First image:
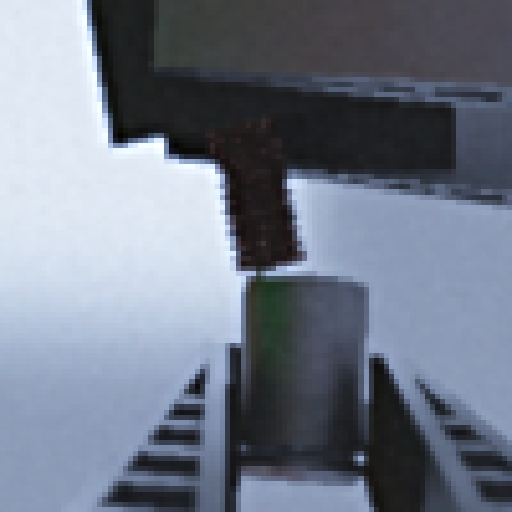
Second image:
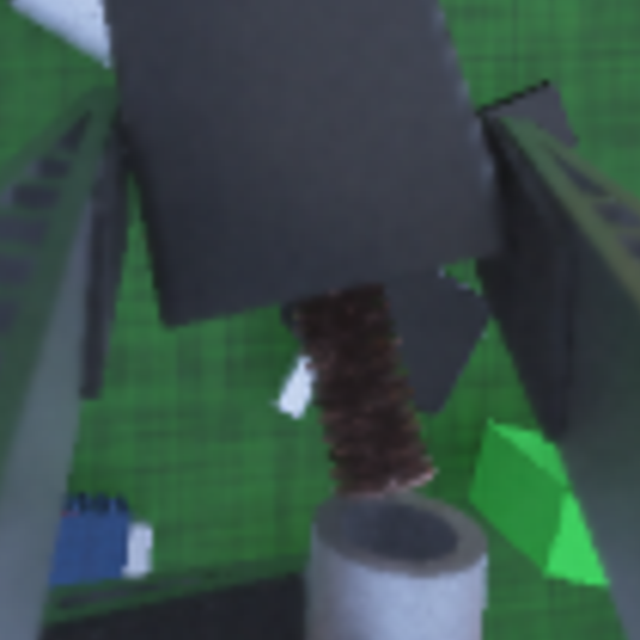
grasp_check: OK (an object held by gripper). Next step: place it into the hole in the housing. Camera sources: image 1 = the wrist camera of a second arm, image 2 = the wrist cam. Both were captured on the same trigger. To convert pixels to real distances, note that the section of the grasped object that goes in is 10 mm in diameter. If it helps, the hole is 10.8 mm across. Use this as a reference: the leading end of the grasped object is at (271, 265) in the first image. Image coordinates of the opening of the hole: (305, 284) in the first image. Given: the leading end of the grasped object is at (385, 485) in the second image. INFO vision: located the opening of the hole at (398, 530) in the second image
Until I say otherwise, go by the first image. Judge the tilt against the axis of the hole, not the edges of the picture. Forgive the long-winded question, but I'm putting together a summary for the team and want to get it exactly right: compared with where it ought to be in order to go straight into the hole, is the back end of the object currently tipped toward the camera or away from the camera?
Toward

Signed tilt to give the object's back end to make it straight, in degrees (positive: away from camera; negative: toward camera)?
+18.6°

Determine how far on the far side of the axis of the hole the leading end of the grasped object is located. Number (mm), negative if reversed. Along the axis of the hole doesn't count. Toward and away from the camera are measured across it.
-1.2

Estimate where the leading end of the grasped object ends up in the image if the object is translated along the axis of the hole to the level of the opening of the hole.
(270, 280)

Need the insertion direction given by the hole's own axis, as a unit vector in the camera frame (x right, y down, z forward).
[-0.08, 0.95, -0.30]

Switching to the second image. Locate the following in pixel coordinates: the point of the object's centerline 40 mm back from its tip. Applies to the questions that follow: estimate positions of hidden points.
(279, 61)

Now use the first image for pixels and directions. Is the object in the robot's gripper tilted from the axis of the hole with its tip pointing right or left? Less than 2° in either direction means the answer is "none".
right

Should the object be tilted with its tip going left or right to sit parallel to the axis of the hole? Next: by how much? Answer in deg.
left, 14.4°

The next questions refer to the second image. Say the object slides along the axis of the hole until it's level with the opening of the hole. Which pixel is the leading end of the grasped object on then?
(383, 506)

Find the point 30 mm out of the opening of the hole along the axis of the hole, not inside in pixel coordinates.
(421, 205)

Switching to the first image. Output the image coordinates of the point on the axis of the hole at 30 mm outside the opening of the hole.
(313, 59)

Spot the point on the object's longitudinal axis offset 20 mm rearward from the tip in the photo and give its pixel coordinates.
(237, 110)

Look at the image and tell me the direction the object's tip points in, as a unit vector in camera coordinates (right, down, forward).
[0.21, 0.98, -0.02]

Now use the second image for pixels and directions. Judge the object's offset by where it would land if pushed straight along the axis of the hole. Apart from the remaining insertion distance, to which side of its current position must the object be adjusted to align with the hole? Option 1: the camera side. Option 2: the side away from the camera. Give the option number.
1

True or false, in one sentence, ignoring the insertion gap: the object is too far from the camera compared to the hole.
True, it is too far from the camera.

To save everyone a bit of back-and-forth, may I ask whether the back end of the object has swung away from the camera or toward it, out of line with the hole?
Away

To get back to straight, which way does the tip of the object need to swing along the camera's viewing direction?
Away from the camera
